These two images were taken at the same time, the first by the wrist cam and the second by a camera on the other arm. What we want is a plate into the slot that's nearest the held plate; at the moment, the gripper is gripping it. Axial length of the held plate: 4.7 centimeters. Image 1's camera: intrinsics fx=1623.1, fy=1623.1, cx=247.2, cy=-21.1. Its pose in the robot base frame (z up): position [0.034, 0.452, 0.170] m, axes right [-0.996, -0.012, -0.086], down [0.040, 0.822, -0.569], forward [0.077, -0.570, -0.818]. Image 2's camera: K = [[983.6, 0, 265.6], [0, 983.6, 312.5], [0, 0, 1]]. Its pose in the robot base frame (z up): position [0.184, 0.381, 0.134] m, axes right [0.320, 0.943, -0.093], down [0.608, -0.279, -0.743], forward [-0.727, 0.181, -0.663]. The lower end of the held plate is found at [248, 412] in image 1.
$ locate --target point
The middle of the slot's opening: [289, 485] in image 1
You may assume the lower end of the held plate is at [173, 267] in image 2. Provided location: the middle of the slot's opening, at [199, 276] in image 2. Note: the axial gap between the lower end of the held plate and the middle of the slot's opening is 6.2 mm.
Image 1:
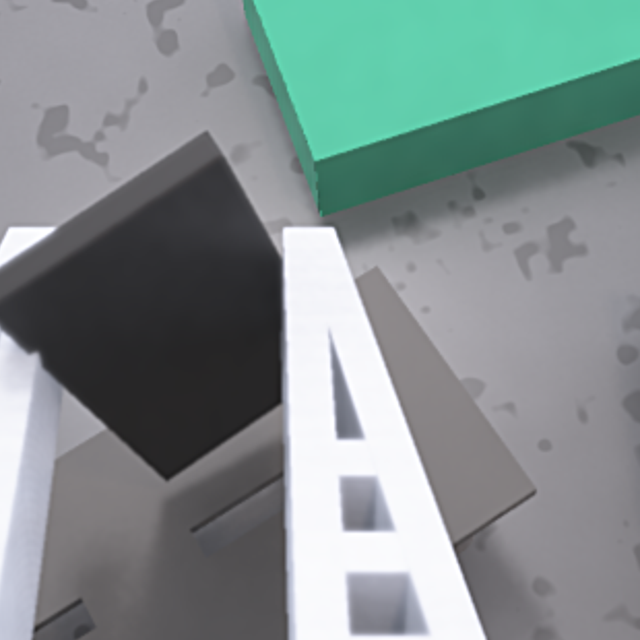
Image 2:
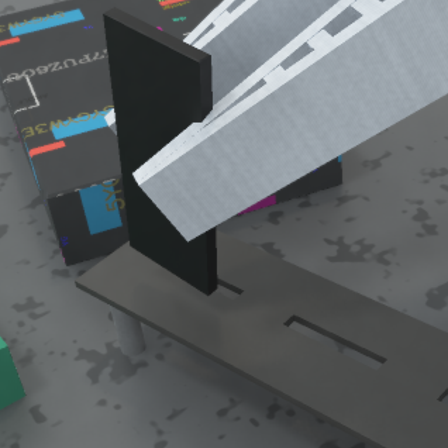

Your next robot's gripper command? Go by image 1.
Swing the plate's tail end 8° right and 2° away from the camera, pivoting on its tip. Move the plate 2 mm right and 6 mm towards the camera. Then slide it straight in.
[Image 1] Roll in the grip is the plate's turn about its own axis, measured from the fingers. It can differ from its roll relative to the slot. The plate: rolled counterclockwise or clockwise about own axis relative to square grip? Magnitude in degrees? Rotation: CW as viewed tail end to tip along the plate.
Counterclockwise, 31°
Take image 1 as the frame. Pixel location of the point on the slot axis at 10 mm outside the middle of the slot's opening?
[282, 450]
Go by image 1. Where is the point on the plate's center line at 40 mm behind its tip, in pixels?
[126, 258]
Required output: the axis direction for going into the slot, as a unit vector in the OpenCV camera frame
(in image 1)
[0.09, 0.57, 0.82]
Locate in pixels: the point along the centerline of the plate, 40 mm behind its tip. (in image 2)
[158, 76]
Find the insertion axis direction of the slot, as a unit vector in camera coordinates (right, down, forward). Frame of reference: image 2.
[0.09, 0.74, 0.66]
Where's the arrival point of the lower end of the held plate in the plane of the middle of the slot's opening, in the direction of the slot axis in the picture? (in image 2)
[178, 294]
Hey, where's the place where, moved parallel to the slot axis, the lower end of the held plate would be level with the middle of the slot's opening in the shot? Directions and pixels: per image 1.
[254, 435]
